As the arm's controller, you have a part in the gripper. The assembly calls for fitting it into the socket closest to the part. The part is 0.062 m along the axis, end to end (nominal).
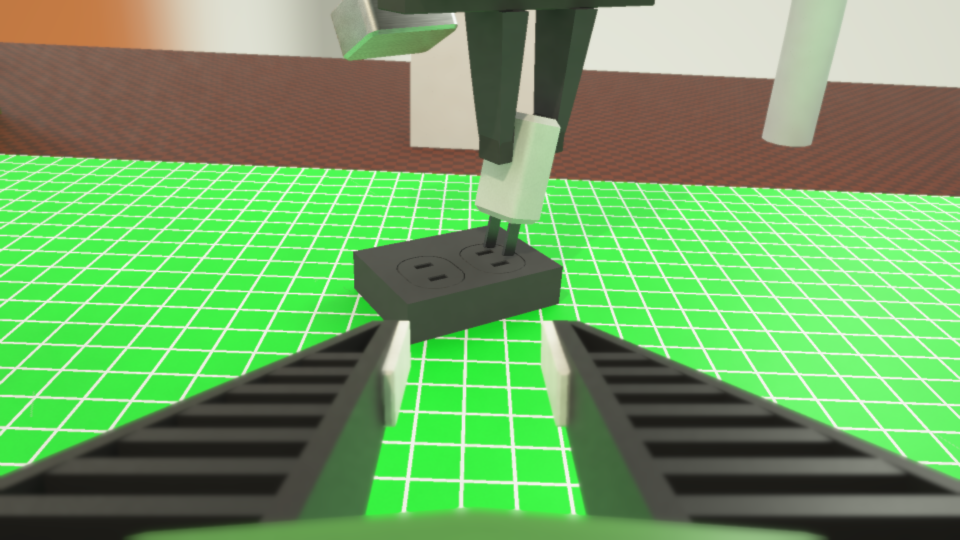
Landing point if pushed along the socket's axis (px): (497, 254)
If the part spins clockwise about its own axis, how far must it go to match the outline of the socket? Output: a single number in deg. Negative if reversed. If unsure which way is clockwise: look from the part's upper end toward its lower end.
8
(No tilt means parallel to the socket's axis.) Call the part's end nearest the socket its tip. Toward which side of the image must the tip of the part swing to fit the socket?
Right
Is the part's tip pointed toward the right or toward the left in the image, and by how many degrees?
Toward the left, 8°
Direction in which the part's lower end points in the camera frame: [-0.20, 0.95, 0.22]
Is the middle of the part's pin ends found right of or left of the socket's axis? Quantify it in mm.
Right, 2.4 mm
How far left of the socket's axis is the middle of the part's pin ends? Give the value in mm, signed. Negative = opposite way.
-2.4
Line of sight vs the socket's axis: 65°
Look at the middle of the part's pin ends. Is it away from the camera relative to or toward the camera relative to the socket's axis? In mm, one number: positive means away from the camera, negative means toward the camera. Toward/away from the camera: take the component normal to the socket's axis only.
4.4
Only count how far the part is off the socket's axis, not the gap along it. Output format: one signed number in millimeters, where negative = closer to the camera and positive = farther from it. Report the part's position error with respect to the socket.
4.4
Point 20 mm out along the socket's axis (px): (494, 216)
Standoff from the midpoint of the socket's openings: 1.3 mm
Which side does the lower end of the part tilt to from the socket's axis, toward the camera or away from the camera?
Toward
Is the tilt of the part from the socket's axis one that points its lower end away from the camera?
No
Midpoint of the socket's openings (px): (492, 258)
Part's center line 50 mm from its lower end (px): (522, 140)
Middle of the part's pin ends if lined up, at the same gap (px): (492, 255)
